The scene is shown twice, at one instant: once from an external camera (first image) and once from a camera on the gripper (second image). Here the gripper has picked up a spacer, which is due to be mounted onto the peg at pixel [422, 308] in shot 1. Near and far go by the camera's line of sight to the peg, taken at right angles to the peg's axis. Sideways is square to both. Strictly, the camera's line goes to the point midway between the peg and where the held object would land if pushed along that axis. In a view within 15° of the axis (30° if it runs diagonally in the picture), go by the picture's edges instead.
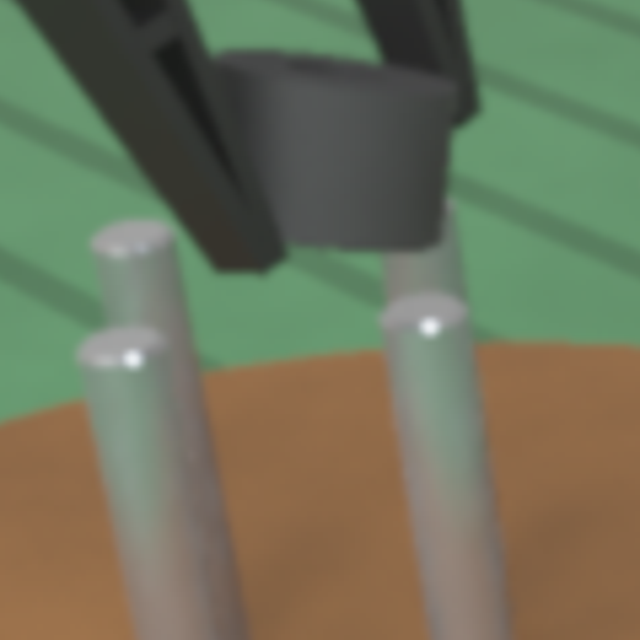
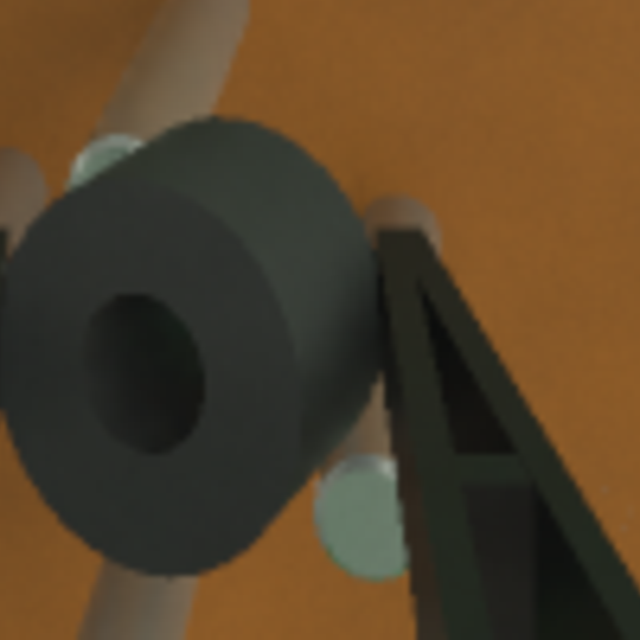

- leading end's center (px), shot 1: [321, 228]
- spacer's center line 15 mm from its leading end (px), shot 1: [336, 72]
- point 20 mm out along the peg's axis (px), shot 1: [394, 118]
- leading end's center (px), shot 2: [238, 289]
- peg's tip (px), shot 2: [119, 196]
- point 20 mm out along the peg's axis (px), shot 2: [64, 313]
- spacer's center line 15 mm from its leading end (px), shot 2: [142, 371]
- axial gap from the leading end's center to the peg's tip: 12.5 mm
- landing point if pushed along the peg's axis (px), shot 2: [259, 216]
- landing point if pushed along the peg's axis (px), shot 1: [341, 348]
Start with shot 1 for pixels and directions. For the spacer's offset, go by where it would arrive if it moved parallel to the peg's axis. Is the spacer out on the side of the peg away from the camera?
No
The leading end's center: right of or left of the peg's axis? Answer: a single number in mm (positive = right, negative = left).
-8.4
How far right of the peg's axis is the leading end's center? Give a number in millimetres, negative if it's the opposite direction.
-8.4
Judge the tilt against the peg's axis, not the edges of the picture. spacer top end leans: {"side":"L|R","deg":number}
{"side":"R","deg":14}
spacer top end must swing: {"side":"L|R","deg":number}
{"side":"L","deg":14}
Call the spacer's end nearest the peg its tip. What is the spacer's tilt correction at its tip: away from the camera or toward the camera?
The tip needs 11° away from the camera.
